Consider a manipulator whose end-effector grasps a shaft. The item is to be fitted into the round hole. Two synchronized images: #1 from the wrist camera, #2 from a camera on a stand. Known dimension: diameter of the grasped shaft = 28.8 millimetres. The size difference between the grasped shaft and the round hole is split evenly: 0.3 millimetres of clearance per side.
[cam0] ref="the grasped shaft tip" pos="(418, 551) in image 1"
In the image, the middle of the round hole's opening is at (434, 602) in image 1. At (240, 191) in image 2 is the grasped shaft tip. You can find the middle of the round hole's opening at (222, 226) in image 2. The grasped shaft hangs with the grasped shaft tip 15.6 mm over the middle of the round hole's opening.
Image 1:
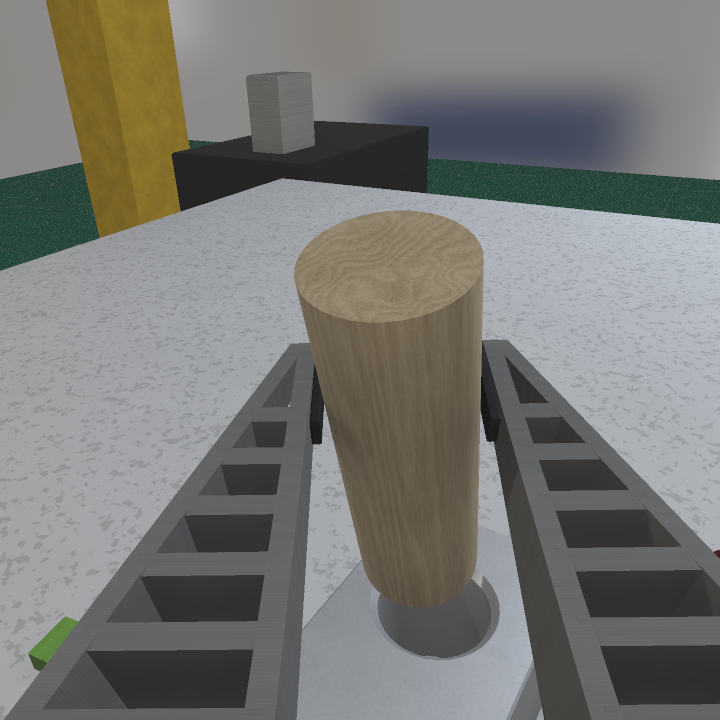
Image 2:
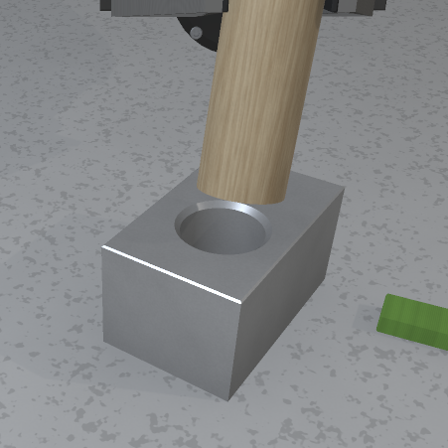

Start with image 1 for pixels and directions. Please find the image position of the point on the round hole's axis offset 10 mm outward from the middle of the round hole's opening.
(435, 574)

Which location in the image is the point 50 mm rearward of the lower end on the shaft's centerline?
(404, 422)

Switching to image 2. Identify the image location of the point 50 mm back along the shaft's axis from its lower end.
(268, 30)

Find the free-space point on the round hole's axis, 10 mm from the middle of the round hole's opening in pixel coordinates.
(225, 201)

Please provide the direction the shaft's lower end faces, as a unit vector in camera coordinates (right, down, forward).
[-0.09, 0.91, 0.39]

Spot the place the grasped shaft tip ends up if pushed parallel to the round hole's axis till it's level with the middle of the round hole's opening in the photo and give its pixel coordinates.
(235, 230)

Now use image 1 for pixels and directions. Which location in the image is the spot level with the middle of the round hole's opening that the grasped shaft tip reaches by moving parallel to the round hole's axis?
(417, 594)

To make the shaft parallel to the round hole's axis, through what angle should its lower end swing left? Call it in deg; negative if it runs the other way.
4

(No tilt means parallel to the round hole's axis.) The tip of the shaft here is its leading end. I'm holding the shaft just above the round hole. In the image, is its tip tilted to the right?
Yes

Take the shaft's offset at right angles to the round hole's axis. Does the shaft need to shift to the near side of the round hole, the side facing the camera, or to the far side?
near

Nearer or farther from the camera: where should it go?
nearer

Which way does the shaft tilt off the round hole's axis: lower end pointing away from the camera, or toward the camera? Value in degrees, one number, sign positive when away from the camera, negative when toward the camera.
16

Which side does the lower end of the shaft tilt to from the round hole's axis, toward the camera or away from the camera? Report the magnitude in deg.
away, 16°
